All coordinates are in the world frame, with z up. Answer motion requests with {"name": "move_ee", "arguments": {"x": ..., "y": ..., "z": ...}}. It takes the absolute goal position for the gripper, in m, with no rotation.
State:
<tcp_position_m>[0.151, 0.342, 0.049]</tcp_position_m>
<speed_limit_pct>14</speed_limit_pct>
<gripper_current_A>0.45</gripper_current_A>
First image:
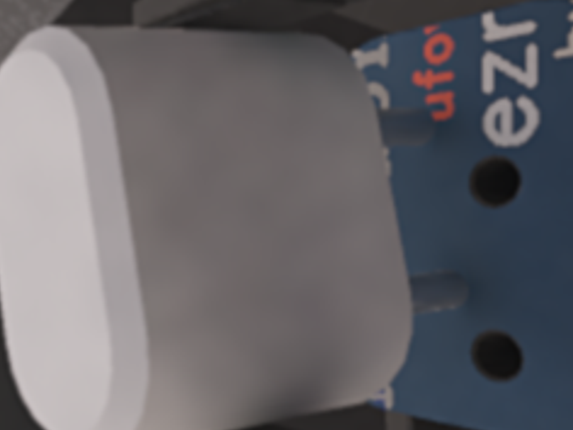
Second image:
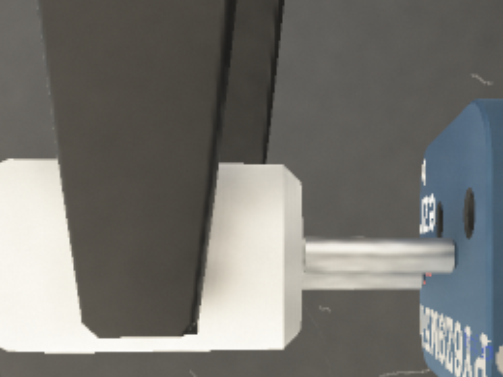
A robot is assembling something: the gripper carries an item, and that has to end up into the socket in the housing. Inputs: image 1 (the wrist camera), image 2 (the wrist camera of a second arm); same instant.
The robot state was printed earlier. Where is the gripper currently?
[0.151, 0.342, 0.049]
